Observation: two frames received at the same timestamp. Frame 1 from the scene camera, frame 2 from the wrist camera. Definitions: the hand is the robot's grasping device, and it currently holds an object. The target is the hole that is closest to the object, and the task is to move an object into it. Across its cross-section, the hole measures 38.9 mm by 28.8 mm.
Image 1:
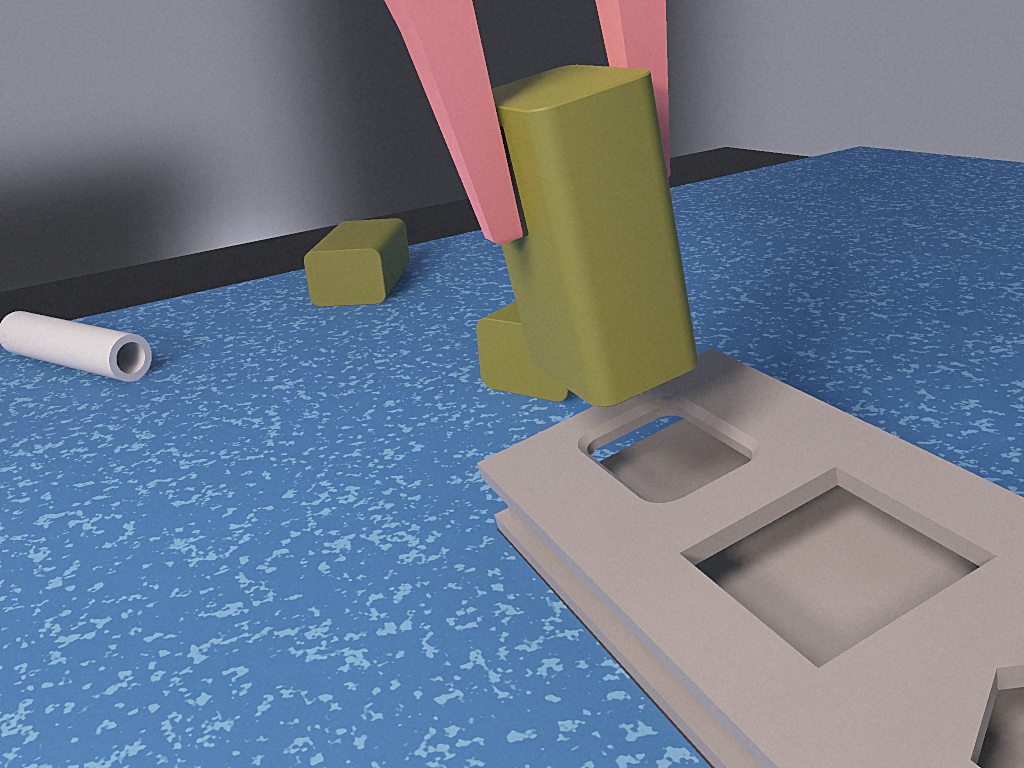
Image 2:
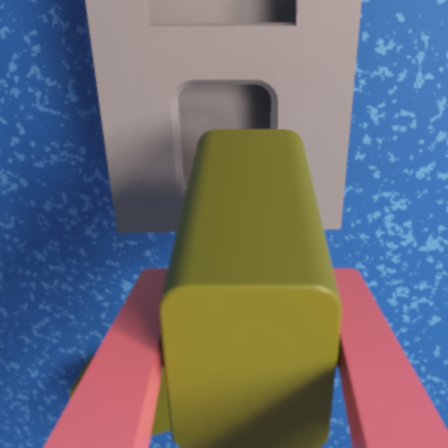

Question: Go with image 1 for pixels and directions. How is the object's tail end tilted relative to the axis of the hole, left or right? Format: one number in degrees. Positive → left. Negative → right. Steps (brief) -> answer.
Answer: Tip at (611, 362)
50 mm back along its center line: (568, 157)
If it were straight, that would be at (561, 159)
The difference has a component of 6.6 px right
At about 4.7 px/mm, that's 6.6 / 4.7 = 1.4 mm
Its tail end leans asin(1.4 / 50) = 2° that way, so its tip points left
=> -2

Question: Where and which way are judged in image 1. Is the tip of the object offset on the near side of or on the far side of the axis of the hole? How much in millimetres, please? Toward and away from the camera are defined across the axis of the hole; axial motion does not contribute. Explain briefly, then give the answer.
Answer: Image 1: tip at (611, 362), hole at (664, 444)
Image 2: tip at (250, 194), hole at (225, 146)
Let g be the gap along the axis, d the offset away from image 1's camera, and s the offset to the right in image 1
s ≈ -7.9 mm
In image 1 it looks 21.7 mm out along the axis: 0.85 g + 0.53 d + 0.01 s = 21.7
In image 2 it looks 12.9 mm out along the axis: 0.39 g + 0.85 d - 0.36 s = 12.9
Solving: g = 25.6 mm, d = 0.1 mm
=> Far side, 0.1 mm

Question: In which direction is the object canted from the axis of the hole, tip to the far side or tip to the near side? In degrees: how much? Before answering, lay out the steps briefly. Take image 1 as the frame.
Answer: If it were straight, the object would be seen about 63° from end-on
It's seen about 64° from end-on
Its tail end leans 64 - 63 = 1° to the far side, so its tip points to the near side
=> Near side, 1°
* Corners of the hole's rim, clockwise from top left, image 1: (577, 440), (668, 395), (760, 449), (659, 503)
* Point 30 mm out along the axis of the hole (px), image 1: (640, 338)
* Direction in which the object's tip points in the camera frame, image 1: [0.23, 0.87, 0.44]
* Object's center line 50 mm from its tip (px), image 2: (250, 317)
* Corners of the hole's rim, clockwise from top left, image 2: (175, 86), (272, 85), (269, 199), (183, 201)
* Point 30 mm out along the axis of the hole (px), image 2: (224, 190)
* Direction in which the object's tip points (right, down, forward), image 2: [0.00, -0.45, 0.89]
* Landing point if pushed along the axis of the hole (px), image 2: (247, 156)
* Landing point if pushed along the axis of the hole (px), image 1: (633, 451)

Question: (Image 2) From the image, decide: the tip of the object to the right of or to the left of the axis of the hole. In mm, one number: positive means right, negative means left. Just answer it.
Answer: 7.0

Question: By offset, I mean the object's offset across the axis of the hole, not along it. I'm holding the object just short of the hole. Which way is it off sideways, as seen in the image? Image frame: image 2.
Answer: Right.
